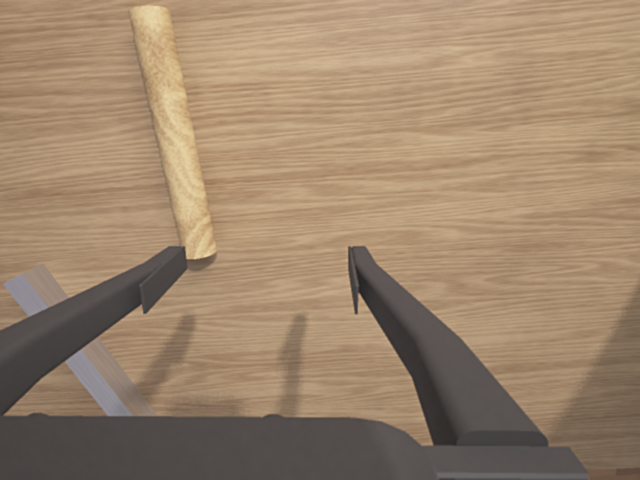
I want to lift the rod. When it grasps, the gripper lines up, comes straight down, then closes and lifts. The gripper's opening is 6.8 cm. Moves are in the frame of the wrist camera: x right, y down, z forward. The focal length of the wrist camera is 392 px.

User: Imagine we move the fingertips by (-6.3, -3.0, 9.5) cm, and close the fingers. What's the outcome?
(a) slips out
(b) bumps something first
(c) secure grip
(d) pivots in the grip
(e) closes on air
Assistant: c

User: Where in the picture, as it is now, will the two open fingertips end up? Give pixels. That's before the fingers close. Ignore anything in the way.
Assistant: (140, 205) and (242, 205)

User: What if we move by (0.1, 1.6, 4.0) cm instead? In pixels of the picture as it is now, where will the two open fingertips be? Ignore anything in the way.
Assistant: (214, 283) and (344, 284)

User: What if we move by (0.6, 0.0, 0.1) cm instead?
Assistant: (202, 257) and (362, 257)
